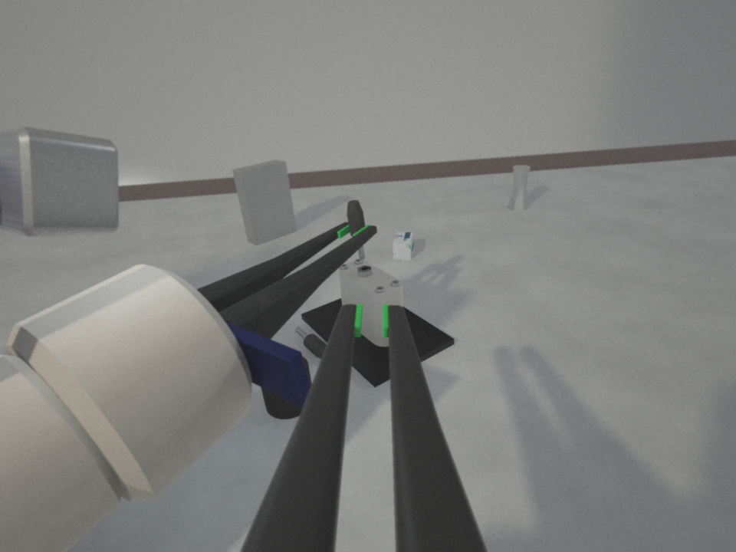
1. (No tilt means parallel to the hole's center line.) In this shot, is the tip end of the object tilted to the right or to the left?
It's tilted to the right.
